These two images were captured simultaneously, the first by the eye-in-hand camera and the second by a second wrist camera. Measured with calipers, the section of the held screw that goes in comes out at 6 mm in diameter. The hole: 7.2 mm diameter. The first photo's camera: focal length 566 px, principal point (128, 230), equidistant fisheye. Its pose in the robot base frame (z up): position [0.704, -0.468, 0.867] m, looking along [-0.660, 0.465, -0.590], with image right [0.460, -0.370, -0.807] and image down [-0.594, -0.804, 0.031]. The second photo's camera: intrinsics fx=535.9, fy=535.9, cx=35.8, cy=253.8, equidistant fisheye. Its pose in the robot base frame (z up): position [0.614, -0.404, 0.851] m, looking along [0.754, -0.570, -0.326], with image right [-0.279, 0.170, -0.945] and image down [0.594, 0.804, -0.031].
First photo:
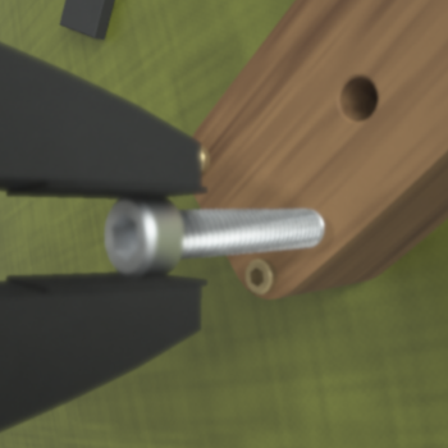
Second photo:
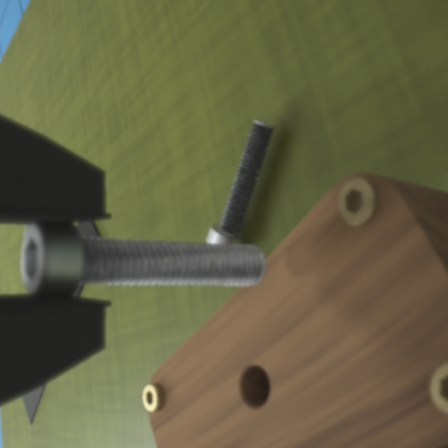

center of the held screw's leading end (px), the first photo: (309, 228)
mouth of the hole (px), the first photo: (357, 98)
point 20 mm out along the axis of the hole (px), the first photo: (279, 77)
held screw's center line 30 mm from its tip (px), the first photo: (156, 235)
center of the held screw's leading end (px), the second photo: (253, 265)
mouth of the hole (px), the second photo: (254, 386)
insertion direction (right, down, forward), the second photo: [0.94, 0.03, 0.33]
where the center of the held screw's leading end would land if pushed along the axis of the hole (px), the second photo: (285, 266)
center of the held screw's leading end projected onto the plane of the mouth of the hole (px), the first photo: (333, 226)
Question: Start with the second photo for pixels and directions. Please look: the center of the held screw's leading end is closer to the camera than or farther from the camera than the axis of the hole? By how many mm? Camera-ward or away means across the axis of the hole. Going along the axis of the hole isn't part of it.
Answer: closer, 8.8 mm
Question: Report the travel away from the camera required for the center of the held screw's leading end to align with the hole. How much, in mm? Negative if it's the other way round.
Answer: +8.8
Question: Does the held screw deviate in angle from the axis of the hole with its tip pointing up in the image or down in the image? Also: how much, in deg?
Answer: 0.0°
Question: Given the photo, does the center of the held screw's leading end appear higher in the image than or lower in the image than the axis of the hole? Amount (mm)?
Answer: higher, 19.0 mm
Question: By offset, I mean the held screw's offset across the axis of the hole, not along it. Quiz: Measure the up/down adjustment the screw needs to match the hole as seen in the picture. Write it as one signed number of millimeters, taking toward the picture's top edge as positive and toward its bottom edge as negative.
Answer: -19.0 mm
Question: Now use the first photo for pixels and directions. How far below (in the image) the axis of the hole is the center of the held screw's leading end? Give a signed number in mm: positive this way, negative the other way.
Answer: +20.8
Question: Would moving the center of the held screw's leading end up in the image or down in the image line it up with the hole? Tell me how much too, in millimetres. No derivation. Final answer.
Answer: up, 20.8 mm
